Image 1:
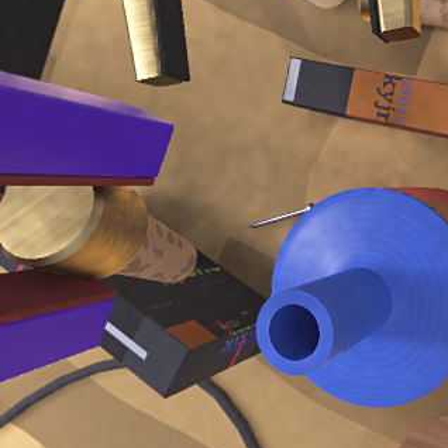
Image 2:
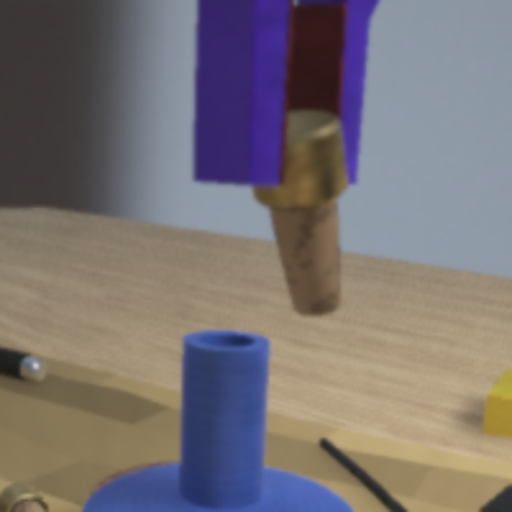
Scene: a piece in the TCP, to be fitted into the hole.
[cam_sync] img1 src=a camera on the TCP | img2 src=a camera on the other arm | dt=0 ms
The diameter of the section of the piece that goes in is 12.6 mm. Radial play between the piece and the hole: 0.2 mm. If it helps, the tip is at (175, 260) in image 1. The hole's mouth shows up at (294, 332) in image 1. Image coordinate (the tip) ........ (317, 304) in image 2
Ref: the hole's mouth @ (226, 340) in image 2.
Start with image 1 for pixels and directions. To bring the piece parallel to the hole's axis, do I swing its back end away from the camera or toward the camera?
away

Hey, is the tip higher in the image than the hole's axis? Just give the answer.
yes

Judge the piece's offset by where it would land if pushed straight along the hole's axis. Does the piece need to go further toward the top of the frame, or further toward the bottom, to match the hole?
Further toward the bottom

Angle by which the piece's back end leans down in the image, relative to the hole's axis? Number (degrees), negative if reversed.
-16

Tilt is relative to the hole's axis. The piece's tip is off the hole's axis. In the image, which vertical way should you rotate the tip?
Up

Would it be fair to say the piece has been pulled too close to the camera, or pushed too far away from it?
pushed
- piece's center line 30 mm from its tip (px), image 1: (77, 221)
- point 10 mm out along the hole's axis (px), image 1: (269, 344)
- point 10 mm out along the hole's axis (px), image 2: (228, 296)
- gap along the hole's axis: 13.1 mm
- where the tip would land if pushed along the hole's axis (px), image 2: (313, 368)
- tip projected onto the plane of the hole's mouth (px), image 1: (215, 253)
